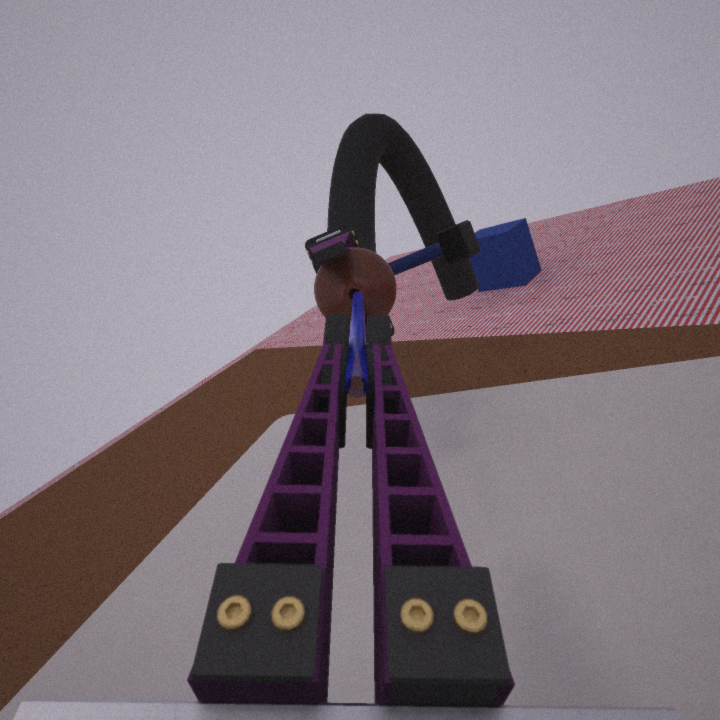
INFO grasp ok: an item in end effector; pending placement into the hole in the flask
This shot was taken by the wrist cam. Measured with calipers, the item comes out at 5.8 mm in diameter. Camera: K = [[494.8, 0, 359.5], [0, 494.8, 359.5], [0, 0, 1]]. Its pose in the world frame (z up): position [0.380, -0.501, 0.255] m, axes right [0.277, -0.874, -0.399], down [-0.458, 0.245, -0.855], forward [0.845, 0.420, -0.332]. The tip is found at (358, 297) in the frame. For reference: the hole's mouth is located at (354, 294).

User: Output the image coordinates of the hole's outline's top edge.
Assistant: (354, 288)
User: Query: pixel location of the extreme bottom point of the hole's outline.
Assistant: (354, 300)
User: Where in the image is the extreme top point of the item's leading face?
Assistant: (358, 291)
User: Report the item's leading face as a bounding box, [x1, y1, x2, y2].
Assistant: [352, 291, 363, 302]
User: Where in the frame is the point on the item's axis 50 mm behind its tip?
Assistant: (357, 313)
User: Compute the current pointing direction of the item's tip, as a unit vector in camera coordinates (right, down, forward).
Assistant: [0.00, -0.27, 0.96]
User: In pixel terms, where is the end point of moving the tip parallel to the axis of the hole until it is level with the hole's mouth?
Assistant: (358, 294)
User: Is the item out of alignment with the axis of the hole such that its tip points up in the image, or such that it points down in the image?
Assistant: Up
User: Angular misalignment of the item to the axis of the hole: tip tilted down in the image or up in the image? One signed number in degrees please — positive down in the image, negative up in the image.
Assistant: -5.1
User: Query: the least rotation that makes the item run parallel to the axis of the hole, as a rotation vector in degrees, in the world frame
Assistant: [-1, 4, 2]
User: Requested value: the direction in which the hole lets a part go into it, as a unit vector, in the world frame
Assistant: [0.91, 0.37, -0.17]
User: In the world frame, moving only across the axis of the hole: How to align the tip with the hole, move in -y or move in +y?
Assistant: +y
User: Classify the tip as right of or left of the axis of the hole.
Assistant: Right
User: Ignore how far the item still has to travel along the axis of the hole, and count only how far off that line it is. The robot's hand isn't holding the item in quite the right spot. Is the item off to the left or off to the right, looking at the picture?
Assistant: It's off to the right.
